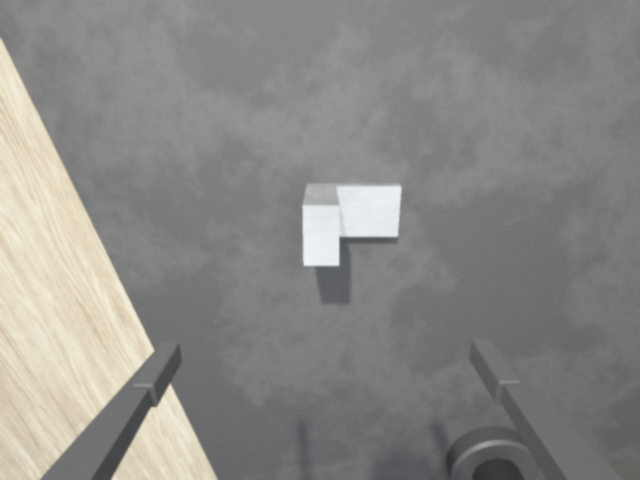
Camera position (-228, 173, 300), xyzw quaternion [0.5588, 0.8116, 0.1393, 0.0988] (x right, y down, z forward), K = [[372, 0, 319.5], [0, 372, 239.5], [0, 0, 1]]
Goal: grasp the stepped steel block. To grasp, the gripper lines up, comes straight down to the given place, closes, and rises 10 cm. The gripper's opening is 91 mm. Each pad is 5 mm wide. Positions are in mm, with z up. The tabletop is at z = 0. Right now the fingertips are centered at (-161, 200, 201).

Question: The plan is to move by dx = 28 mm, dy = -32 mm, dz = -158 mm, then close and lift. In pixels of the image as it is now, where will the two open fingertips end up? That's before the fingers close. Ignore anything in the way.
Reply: (205, 234) and (330, 233)

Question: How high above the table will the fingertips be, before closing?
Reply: 44 mm

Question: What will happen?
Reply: A finger hits the stepped steel block on the way in.
